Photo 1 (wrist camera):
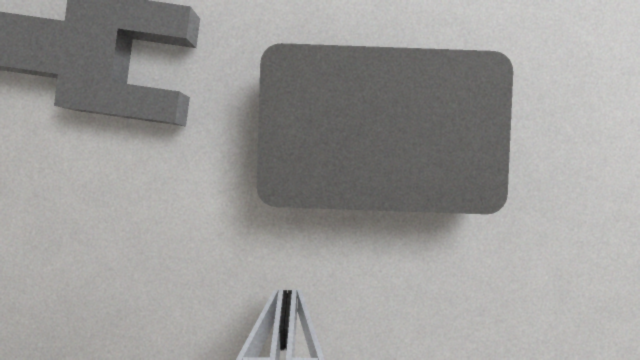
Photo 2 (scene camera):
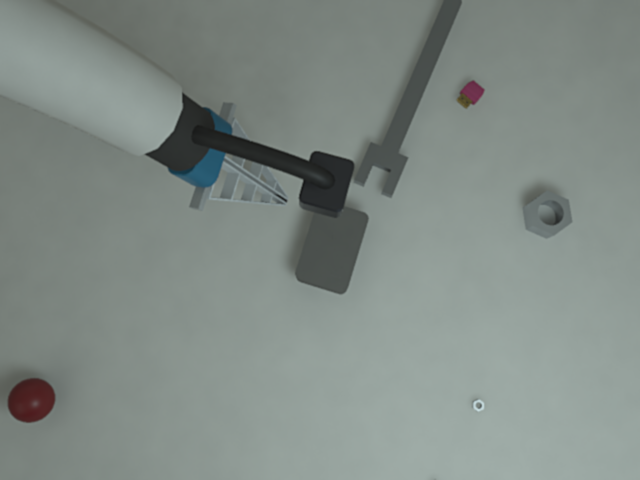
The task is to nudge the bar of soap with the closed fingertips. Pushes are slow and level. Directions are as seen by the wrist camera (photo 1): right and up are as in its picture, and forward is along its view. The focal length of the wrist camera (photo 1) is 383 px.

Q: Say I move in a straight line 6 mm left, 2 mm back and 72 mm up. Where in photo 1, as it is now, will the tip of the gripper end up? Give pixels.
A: (270, 91)

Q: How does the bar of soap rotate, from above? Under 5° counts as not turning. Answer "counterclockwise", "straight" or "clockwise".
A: clockwise

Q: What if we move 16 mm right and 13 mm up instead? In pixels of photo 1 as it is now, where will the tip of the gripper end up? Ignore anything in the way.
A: (334, 263)

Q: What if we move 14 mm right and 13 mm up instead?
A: (330, 262)

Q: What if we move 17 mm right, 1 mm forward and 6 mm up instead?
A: (338, 283)

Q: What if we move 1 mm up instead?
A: (288, 299)

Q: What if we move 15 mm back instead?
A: (284, 316)

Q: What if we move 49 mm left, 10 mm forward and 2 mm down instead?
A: (159, 296)

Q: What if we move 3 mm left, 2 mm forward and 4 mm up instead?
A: (279, 286)
